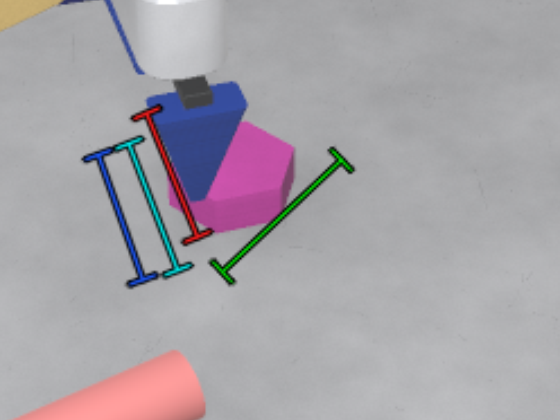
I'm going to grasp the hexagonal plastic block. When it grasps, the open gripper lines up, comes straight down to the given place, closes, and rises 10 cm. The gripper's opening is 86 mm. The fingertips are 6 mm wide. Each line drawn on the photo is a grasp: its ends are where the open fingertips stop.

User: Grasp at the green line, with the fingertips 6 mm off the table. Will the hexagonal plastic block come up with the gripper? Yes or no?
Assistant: No
